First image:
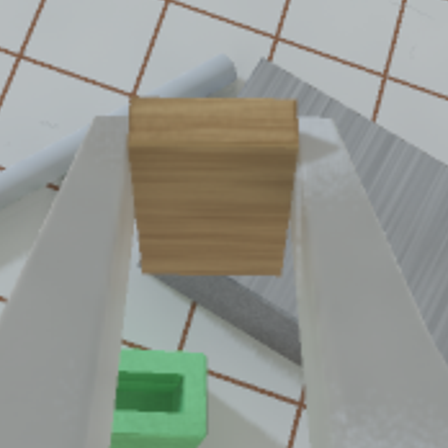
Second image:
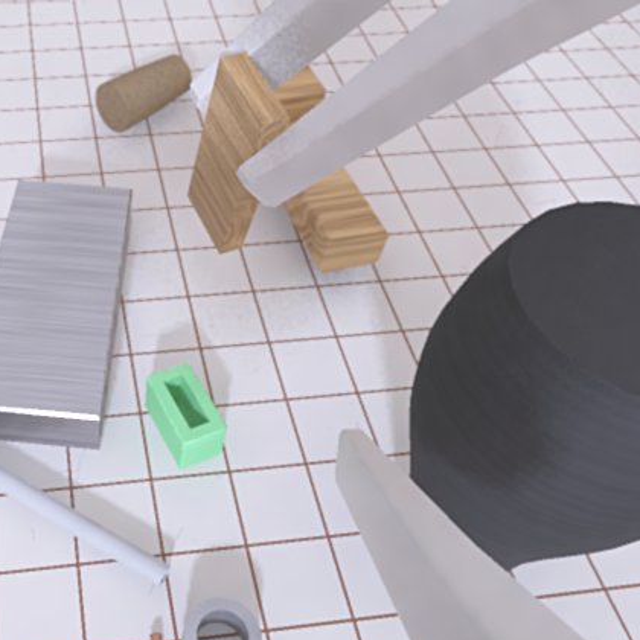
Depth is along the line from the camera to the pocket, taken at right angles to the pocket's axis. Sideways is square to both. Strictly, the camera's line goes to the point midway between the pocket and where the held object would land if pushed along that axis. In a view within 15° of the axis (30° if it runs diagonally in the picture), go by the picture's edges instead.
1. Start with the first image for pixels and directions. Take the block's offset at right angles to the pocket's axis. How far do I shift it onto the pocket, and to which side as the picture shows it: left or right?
1 mm to the left
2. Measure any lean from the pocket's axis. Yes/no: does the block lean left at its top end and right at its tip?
yes
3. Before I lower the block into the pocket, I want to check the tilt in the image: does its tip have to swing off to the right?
No
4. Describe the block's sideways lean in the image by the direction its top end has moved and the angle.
Left, 9.5°
